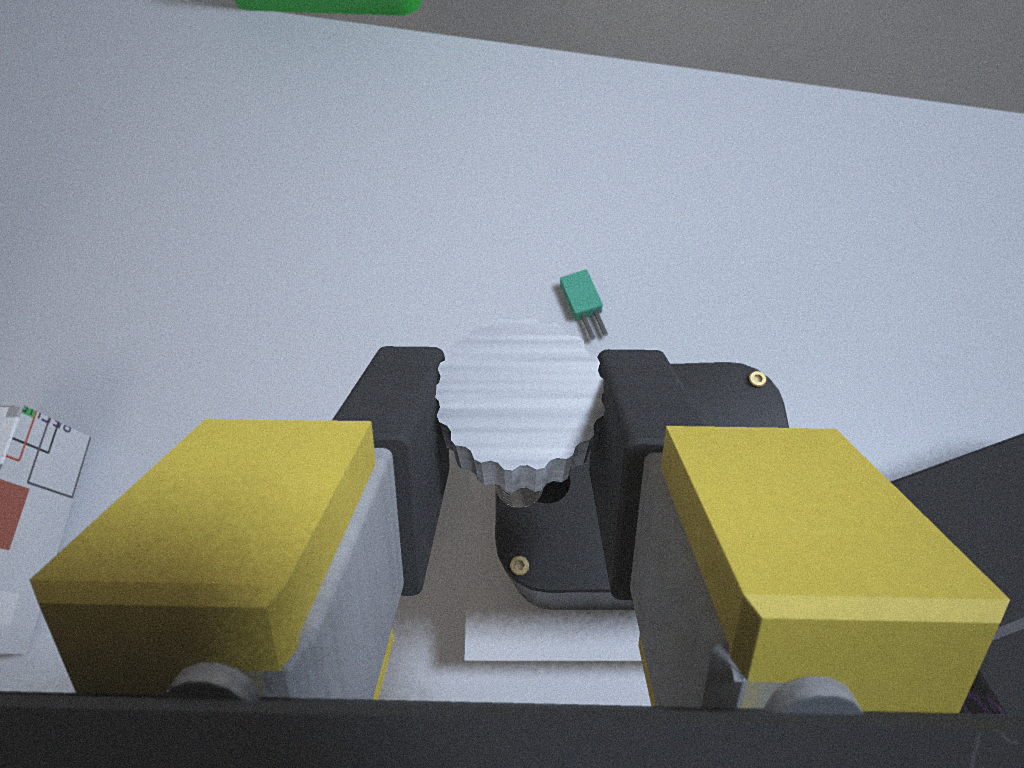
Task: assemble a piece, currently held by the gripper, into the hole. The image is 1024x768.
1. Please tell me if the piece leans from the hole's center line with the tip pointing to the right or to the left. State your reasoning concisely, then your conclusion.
Tip at (519, 484)
30 mm back along its center line: (519, 422)
If it were straight, that would be at (506, 431)
The difference has a component of 14.8 px to the right
At about 6.47 px/mm, that's 14.8 / 6.47 = 2.3 mm
Its top leans asin(2.3 / 30) = 4° that way, so its tip points to the left
=> left

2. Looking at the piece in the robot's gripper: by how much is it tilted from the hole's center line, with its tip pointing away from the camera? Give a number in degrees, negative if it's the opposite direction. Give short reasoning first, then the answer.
If it were straight, the piece would be seen about 16° from end-on
It's seen about 19° from end-on
Its top leans 19 - 16 = 3° further from the camera, so its tip points nearer to the camera
=> -3

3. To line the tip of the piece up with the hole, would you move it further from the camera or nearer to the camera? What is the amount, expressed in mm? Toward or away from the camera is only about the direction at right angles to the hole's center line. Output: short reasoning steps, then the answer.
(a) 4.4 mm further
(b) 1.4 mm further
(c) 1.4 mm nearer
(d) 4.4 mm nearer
Tip at (519, 484), hole at (547, 481)
Gap along the axis ≈ 15.9 mm
Pushed straight in, it lands at (524, 504)
Its miss has a component of 19.0 px nearer to the camera
Scale that way ≈ 4.34 px/mm
Offset = 19.0 / 4.34 = 4.4 mm
=> a

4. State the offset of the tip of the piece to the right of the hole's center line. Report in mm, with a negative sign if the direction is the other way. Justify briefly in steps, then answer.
Tip at (519, 484), hole at (547, 481)
Gap along the axis ≈ 15.9 mm
Pushed straight in, it lands at (524, 504)
Its miss has a component of 26.5 px to the left
Scale that way ≈ 4.43 px/mm
Offset = 26.5 / 4.43 = 6.0 mm
=> -6.0
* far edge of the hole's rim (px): (543, 459)
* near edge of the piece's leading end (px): (523, 507)
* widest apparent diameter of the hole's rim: 46 px
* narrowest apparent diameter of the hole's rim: 44 px
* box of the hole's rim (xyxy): [524, 459, 570, 503]
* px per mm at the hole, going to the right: 4.4
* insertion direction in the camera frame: [0.08, 0.41, 0.91]
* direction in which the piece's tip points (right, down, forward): [0.01, 0.46, 0.89]
